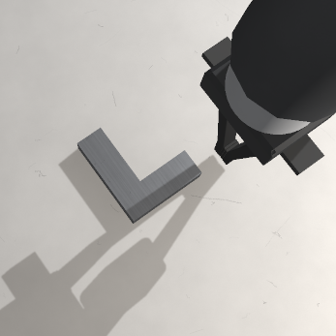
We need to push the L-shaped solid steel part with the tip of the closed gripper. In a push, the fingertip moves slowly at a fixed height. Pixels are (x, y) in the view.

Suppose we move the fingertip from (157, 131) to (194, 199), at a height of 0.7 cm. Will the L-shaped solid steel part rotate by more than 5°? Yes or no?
Yes
